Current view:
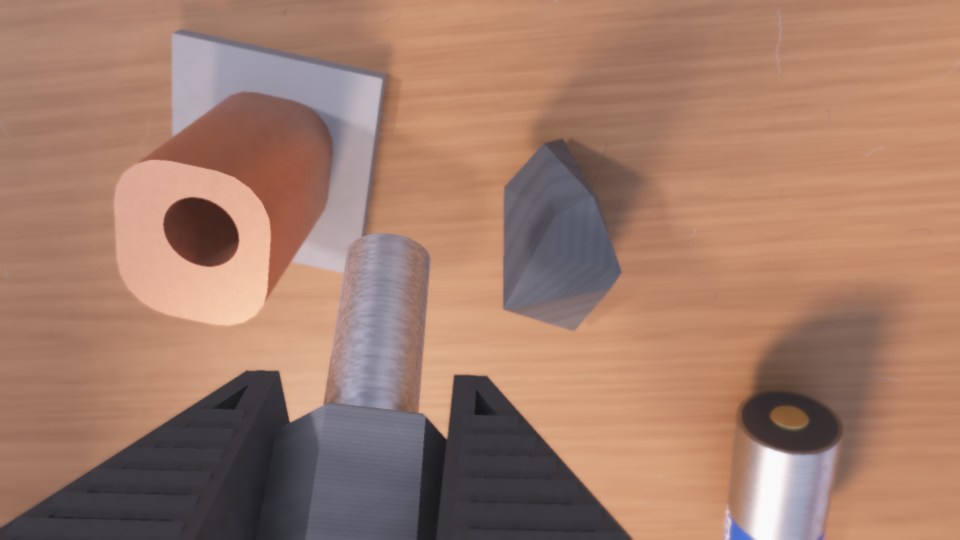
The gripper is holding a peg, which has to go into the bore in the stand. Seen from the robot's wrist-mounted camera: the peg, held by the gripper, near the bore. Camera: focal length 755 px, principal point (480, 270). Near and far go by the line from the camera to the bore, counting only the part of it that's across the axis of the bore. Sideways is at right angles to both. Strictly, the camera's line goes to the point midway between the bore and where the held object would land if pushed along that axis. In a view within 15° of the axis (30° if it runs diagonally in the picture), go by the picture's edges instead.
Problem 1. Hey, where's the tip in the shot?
(388, 258)
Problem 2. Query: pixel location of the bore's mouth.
(201, 232)
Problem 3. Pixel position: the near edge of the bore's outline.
(218, 204)
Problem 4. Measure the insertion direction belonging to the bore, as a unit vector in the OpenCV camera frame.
[0.08, -0.48, 0.88]
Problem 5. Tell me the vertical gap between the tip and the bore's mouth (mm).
10.7
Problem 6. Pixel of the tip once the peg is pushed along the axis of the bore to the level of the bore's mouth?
(399, 231)
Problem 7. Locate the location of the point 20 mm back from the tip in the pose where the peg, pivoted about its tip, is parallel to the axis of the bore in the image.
(362, 321)
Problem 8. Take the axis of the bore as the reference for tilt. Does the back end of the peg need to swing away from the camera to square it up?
No
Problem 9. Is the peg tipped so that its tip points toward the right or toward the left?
Its tip points toward the left.
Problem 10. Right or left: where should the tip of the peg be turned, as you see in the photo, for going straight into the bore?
right
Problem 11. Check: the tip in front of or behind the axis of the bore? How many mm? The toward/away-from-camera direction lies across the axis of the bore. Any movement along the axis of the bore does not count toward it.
23.5 mm in front
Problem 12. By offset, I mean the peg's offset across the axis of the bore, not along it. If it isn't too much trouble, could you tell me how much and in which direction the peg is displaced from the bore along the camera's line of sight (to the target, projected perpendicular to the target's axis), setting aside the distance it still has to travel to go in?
23.5 mm toward the camera
